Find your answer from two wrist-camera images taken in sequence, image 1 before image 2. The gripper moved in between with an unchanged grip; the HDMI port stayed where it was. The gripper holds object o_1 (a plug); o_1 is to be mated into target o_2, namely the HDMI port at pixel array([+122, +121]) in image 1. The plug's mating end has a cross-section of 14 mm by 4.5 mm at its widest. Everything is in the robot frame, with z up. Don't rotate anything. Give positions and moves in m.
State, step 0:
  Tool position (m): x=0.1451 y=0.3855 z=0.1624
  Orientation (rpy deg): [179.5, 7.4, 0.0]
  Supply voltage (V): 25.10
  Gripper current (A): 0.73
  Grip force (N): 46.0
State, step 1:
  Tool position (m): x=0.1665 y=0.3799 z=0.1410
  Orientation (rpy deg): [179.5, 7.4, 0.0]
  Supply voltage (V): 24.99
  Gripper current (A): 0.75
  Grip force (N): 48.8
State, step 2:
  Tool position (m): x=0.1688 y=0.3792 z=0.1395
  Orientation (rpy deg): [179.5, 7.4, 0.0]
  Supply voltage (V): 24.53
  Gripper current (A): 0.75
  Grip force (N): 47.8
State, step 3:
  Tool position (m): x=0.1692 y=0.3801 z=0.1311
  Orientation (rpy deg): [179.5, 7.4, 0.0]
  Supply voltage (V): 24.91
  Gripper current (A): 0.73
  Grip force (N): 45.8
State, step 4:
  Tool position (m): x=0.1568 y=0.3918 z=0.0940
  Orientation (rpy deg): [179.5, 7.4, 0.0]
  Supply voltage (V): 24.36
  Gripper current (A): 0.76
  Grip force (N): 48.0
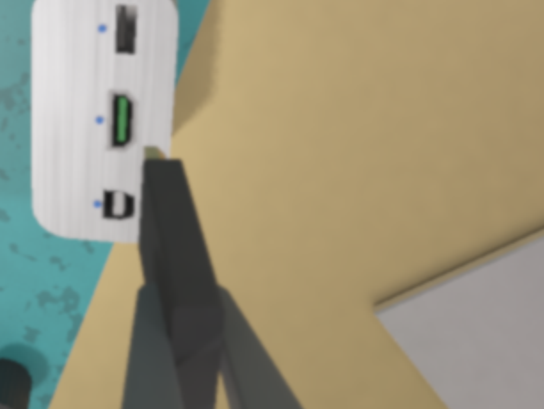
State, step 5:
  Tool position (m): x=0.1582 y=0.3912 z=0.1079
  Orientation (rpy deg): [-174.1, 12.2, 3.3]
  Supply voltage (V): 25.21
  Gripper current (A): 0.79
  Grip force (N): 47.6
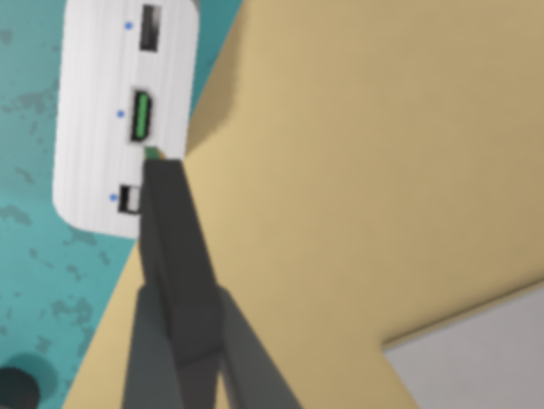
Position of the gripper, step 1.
x=0.1665 y=0.3799 z=0.1410

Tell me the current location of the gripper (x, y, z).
x=0.1582 y=0.3912 z=0.1079

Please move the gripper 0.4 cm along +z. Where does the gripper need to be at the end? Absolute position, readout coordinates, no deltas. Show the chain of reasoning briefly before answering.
Now at x=0.1582 y=0.3912 z=0.1079
Move by x=0.0000 y=0.0000 z=0.0040
x: 0.1582 + 0.0000 = 0.1582
y: 0.3912 + 0.0000 = 0.3912
z: 0.1079 + 0.0040 = 0.1119
Answer: x=0.1582 y=0.3912 z=0.1119

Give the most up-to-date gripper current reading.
0.79 A
